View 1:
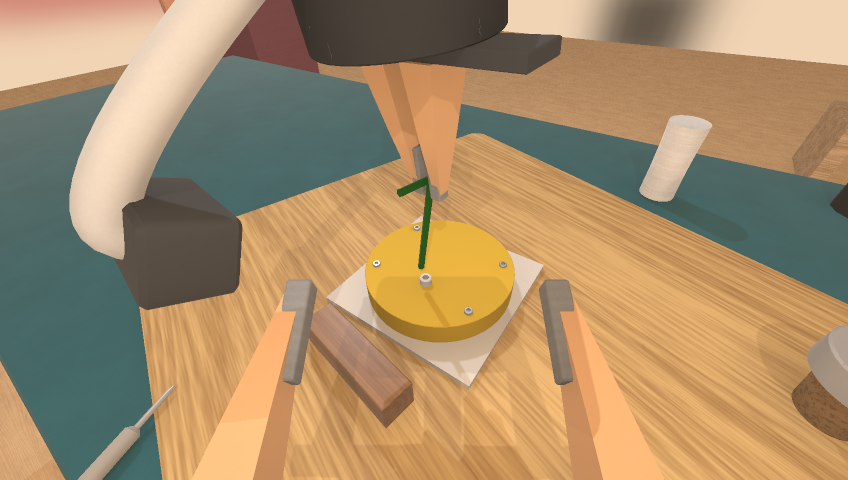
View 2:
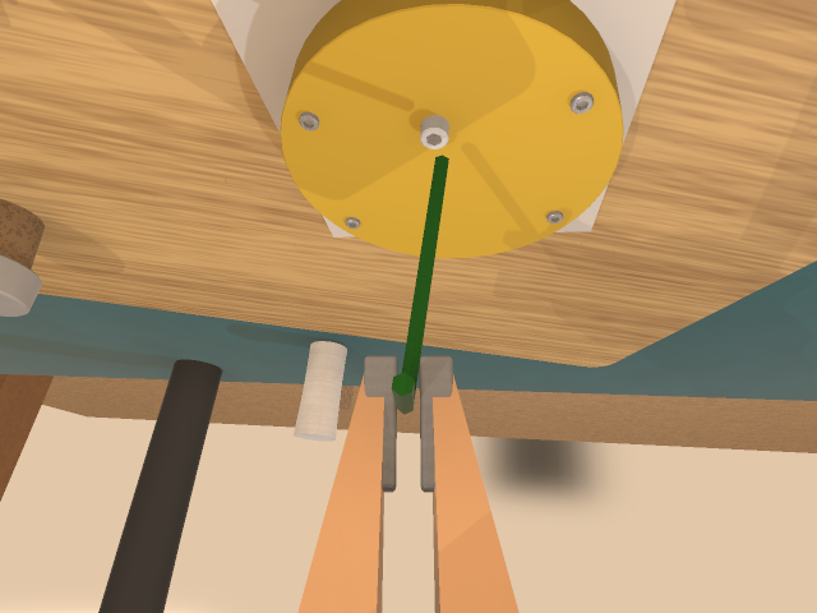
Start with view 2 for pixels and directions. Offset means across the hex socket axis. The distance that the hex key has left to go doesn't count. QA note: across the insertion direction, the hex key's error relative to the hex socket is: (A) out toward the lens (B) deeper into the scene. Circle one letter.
A
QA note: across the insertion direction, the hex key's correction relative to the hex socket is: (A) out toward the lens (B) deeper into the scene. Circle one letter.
B
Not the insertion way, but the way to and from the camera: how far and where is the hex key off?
1.3 mm too close to the camera
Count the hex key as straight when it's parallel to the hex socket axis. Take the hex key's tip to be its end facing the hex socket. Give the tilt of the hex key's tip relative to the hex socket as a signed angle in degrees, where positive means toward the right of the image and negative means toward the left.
+4°
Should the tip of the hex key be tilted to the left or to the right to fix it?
The tip should be tilted to the left.
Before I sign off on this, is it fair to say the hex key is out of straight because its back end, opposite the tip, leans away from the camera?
Yes
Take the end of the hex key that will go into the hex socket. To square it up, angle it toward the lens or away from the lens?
Away from the lens
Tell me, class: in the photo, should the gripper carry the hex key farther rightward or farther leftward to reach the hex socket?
It should carry it farther leftward.
